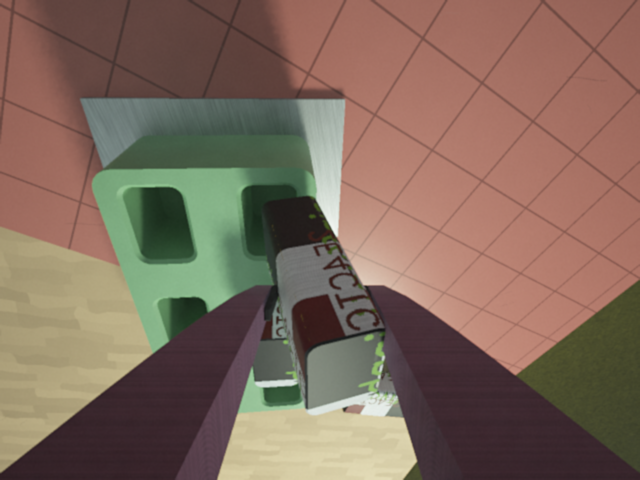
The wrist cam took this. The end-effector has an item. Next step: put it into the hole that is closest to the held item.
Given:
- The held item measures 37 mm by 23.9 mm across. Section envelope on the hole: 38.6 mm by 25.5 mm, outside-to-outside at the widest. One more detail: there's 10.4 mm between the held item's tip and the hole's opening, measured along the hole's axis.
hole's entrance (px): (270, 224)
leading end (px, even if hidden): (290, 233)
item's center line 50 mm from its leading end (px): (323, 318)
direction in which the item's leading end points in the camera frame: [-0.28, -0.59, 0.76]
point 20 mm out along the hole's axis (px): (269, 248)
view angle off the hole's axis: 31°
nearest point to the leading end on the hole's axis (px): (270, 236)
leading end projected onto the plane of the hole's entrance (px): (290, 221)

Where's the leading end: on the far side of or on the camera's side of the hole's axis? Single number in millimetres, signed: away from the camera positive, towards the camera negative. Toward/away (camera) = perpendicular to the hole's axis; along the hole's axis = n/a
-1.9

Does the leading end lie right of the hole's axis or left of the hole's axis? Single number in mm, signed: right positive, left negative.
9.1

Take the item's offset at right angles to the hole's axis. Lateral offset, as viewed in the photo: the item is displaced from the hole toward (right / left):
Right

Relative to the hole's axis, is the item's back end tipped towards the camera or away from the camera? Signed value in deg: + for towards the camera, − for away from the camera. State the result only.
-4

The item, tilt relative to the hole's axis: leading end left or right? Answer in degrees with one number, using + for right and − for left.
-12

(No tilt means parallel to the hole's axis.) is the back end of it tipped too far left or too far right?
right
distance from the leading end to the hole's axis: 9.3 mm
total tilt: 12°
